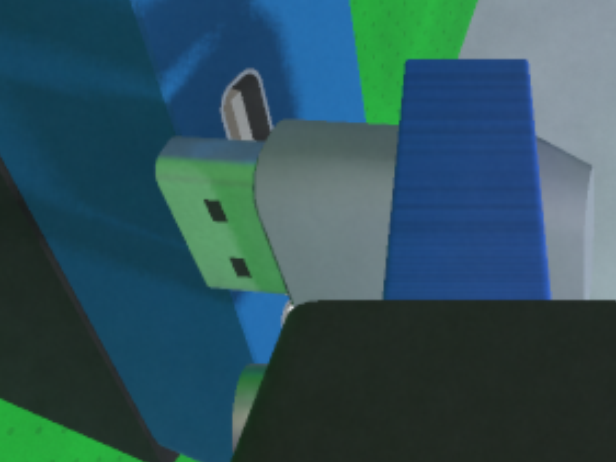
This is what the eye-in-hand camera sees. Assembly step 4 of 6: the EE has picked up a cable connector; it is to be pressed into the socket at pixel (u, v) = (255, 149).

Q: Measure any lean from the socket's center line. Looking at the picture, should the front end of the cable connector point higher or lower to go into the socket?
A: higher

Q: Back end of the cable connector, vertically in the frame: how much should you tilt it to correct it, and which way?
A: 11.6°, down

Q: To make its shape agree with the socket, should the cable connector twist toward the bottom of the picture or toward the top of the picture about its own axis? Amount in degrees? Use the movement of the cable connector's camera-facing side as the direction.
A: 1.5° up

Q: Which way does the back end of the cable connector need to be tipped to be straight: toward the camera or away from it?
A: The back end needs to be tipped toward the camera.

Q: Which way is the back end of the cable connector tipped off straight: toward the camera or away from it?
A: The back end is tipped away from the camera.

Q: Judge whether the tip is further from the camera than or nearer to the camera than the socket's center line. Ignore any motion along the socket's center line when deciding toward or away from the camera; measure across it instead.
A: Nearer

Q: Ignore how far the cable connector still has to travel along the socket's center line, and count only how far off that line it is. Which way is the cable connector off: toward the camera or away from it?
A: Toward the camera, 9.6 mm.

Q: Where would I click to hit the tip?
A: (193,215)

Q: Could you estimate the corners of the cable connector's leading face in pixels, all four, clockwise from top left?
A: (176,127), (231,255), (210,295), (147,167)

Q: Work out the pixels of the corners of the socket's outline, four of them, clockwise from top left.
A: (219,98), (254,65), (285,193), (256,226)

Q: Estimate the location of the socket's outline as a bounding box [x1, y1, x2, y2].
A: [219, 65, 285, 226]

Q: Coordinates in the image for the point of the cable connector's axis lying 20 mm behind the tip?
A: (369,229)

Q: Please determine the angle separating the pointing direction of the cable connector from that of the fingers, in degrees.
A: 78.3

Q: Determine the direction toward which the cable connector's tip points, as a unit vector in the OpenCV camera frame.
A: [-0.97, -0.08, 0.21]

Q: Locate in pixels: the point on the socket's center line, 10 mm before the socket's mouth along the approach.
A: (327,170)

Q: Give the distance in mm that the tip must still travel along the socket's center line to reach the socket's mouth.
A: 1.3 mm

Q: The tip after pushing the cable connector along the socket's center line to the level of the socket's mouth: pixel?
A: (184,212)

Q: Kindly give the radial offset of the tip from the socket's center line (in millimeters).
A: 13.2
